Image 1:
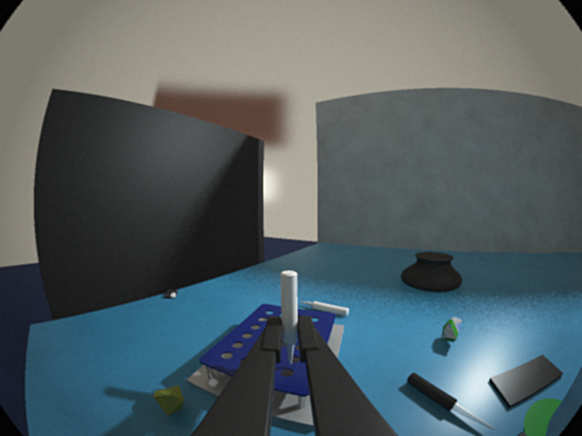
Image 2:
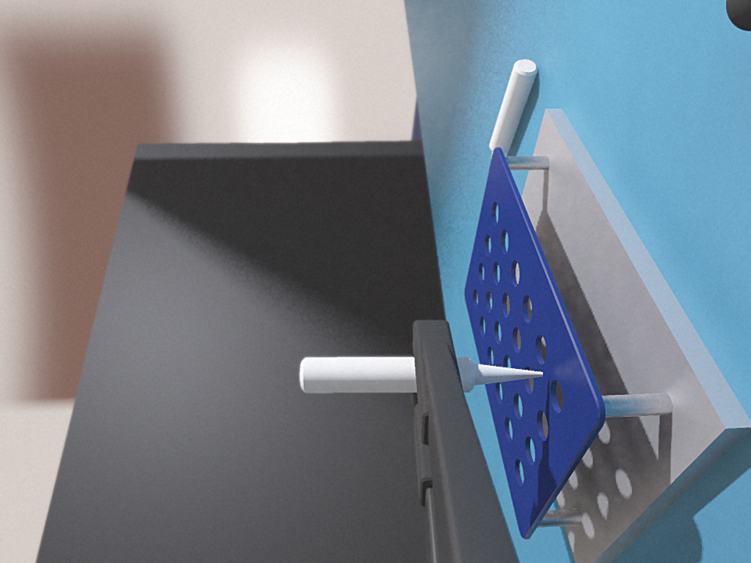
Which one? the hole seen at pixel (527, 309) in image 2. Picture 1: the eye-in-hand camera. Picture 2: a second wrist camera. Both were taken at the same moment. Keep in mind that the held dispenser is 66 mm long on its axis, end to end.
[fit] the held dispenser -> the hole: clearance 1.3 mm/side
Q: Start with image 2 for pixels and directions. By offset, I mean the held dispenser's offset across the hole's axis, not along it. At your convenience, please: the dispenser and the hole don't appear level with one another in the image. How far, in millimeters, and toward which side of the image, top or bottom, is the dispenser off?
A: Toward the bottom, 18.9 mm

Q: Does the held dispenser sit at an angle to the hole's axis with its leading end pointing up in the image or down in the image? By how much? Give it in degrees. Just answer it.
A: down, 2 degrees

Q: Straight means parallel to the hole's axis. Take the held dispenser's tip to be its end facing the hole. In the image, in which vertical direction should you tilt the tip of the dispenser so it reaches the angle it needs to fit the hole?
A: Up

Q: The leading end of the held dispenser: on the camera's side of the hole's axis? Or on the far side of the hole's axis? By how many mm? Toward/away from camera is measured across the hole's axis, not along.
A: camera's side, 14.3 mm

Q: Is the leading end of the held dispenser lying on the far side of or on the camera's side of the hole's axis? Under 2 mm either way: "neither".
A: camera's side

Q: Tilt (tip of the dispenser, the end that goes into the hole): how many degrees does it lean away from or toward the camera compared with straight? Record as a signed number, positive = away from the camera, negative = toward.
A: -4°

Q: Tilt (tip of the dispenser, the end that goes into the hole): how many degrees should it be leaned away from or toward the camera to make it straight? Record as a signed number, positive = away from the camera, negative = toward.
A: 4°
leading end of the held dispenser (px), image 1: (290, 364)
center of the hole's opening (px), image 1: (300, 346)
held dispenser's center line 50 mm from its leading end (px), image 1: (289, 298)
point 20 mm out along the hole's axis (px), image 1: (301, 325)
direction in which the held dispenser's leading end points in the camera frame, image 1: [0.02, 1.00, -0.02]
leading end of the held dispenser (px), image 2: (542, 374)
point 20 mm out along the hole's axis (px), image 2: (462, 310)
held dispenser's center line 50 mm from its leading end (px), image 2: (359, 374)
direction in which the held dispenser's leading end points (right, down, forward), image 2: [1.00, -0.01, -0.02]
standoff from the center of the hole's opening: 1.8 mm
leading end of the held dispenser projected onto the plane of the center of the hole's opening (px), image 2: (548, 374)
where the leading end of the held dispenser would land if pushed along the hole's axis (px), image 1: (290, 365)

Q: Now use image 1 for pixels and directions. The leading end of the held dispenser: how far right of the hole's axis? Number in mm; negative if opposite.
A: -6.9

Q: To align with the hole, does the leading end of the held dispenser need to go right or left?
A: right
